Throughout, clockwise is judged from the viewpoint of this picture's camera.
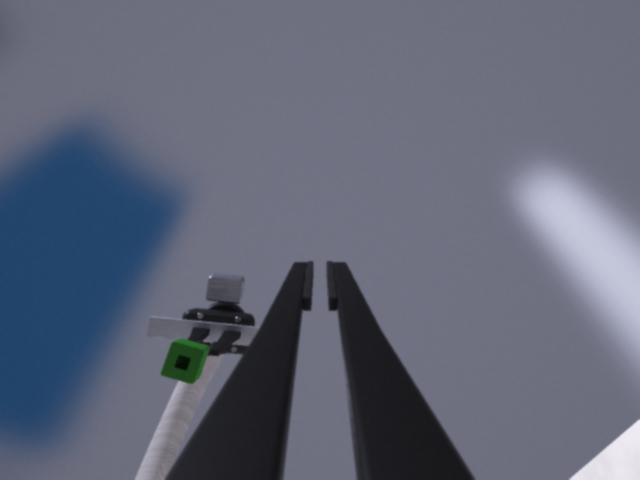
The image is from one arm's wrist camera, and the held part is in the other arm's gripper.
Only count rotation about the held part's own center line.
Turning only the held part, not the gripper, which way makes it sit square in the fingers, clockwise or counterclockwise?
Counterclockwise
